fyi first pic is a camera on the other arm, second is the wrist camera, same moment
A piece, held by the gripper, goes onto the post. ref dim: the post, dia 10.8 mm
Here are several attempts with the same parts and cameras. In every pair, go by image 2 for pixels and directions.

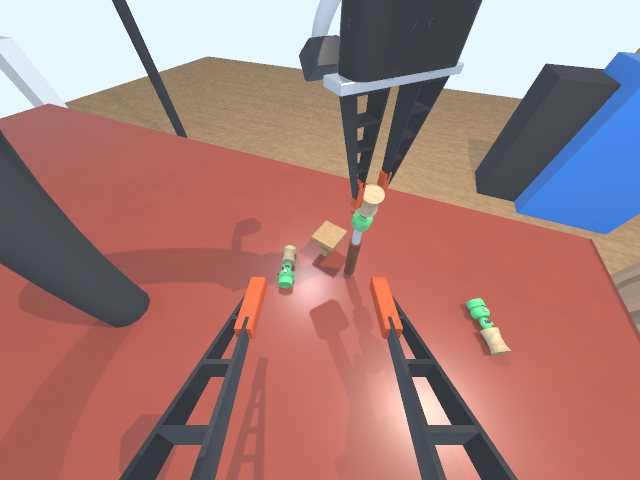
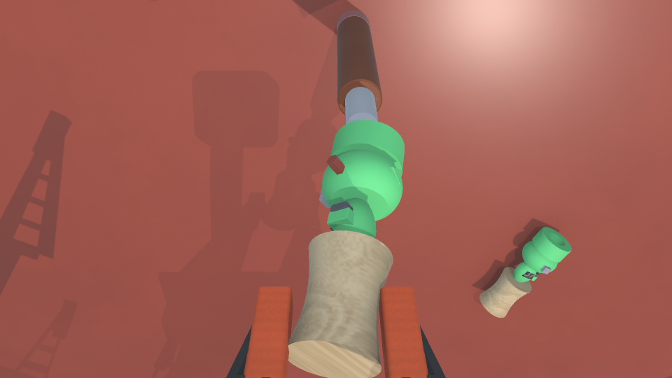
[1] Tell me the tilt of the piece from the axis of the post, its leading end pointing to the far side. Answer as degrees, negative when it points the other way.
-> -14

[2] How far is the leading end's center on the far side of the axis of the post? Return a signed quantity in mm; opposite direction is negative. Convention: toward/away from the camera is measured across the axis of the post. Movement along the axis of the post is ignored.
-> -0.6

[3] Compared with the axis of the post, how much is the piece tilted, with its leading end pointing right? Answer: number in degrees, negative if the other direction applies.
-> 11

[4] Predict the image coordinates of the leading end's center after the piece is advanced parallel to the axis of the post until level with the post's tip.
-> [366, 125]

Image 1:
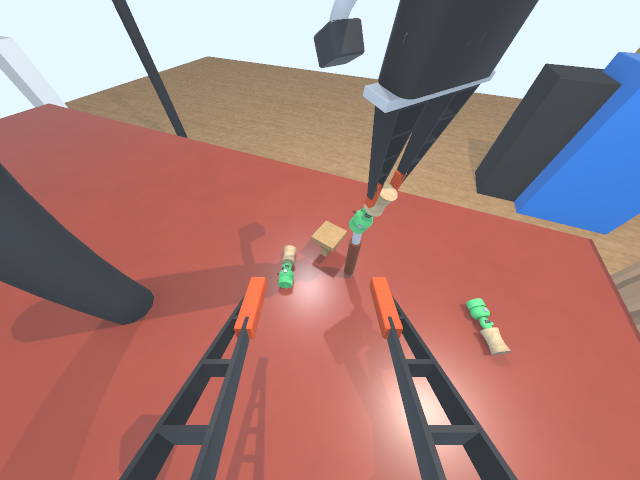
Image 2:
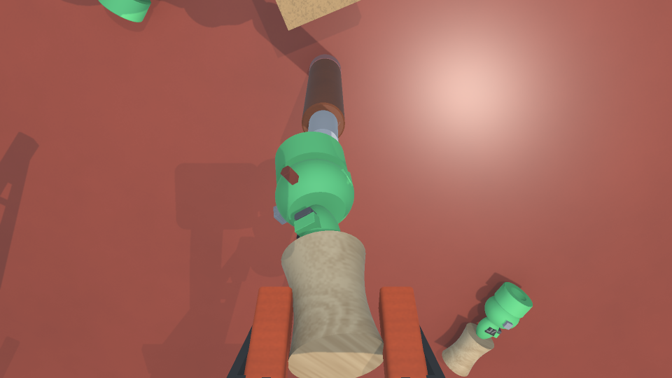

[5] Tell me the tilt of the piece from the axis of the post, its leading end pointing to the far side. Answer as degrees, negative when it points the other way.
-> -18

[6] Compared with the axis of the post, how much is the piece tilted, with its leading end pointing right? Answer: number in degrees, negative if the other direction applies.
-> -8

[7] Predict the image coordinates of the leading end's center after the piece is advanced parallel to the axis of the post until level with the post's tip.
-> [311, 143]
